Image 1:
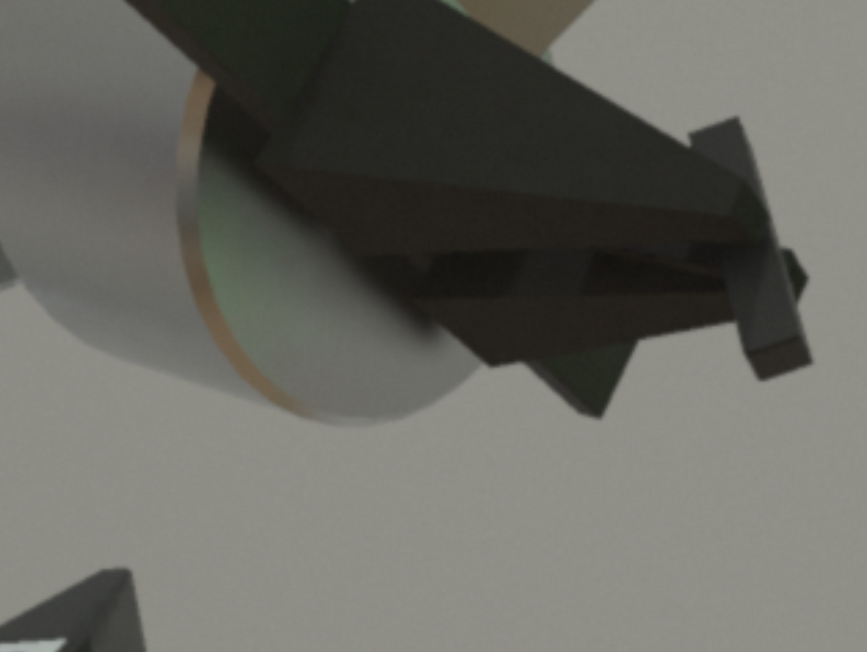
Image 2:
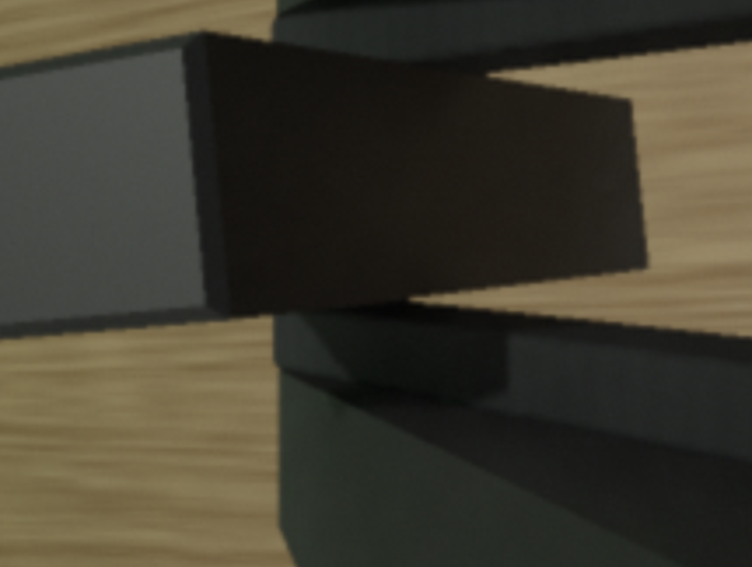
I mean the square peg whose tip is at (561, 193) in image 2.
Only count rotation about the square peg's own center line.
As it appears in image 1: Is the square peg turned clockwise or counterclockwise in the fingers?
Clockwise
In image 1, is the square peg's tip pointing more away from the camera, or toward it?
Toward
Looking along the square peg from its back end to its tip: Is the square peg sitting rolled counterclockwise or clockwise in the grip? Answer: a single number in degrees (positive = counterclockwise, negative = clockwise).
6
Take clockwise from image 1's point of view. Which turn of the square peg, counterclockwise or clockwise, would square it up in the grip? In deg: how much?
Counterclockwise, 6 deg
